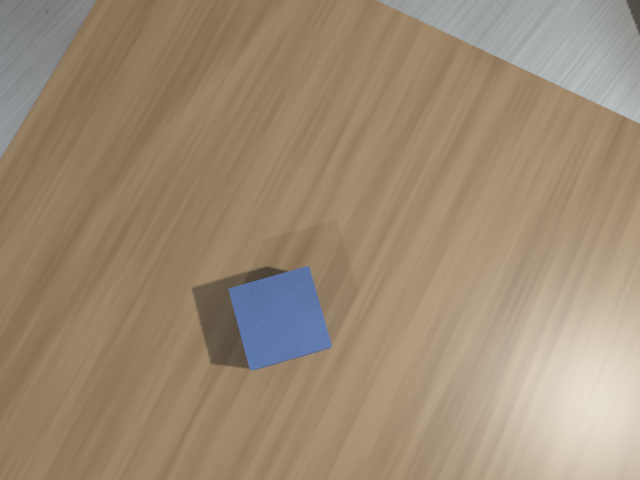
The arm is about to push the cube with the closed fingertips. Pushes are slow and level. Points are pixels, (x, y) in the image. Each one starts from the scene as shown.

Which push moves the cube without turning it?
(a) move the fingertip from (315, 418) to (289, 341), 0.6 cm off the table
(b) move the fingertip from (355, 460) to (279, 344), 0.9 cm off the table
(a)

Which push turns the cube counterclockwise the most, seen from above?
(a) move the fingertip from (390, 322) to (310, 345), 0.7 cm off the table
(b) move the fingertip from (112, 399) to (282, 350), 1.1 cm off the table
(b)
